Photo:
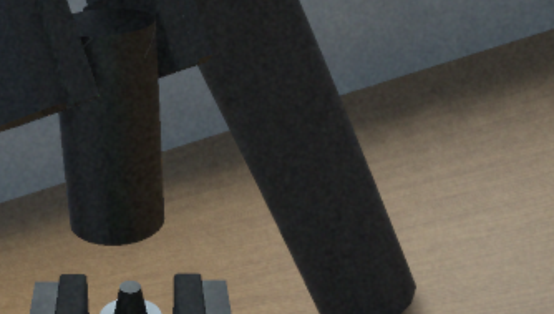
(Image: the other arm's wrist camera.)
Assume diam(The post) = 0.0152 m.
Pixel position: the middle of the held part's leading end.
[117, 221]

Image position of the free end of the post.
[130, 286]

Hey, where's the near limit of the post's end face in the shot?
[130, 292]

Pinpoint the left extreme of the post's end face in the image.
[119, 286]

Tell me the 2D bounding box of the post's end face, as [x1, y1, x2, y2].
[119, 280, 140, 292]

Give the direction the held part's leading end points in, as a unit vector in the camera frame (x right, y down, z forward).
[0.05, 0.90, 0.44]

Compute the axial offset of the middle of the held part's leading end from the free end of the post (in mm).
16

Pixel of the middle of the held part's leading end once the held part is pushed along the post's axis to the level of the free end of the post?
[118, 285]

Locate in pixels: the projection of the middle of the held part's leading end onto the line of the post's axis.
[129, 222]

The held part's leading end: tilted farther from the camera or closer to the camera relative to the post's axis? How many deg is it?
1° closer

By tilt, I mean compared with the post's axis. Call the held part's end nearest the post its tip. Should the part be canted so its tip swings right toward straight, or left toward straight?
Left

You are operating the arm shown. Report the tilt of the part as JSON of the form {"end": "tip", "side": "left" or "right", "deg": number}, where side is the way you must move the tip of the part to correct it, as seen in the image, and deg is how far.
{"end": "tip", "side": "left", "deg": 3}

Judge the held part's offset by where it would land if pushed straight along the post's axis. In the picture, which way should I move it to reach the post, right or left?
right

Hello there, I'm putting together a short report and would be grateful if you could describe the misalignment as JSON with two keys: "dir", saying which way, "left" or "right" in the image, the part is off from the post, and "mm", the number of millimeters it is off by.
{"dir": "left", "mm": 2}
